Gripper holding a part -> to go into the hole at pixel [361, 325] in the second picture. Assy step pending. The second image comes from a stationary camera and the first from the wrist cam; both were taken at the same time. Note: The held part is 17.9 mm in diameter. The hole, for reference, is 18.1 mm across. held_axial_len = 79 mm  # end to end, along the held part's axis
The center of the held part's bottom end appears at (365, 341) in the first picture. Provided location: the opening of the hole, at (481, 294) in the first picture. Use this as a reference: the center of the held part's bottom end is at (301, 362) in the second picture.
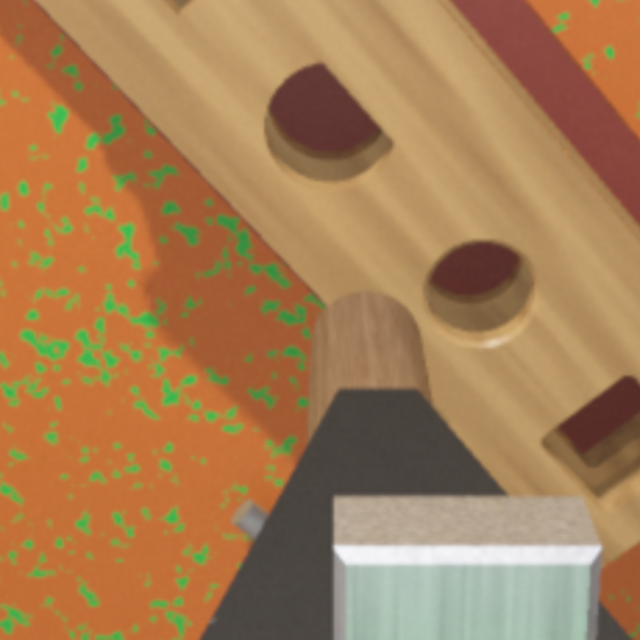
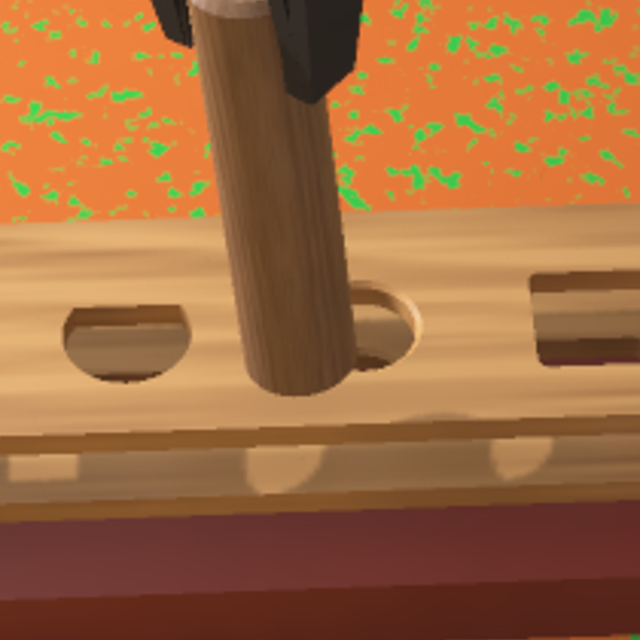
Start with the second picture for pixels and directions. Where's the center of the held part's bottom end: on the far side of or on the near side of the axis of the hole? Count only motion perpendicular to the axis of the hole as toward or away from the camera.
Near side
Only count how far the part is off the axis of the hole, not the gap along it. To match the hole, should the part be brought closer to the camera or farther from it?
Farther
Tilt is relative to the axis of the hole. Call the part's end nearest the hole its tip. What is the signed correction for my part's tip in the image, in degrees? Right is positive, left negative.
-5.1°
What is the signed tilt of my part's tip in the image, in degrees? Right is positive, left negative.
5.1°
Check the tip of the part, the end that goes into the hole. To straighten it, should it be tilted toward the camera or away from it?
Away from it
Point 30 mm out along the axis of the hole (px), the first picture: (499, 369)
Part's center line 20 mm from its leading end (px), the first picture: (368, 381)
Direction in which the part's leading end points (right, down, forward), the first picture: [0.00, -0.35, 0.94]
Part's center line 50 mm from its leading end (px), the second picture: (268, 122)
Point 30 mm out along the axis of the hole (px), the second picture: (362, 198)
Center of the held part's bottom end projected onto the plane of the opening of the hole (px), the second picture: (302, 408)
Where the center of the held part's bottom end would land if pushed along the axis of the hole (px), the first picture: (364, 314)
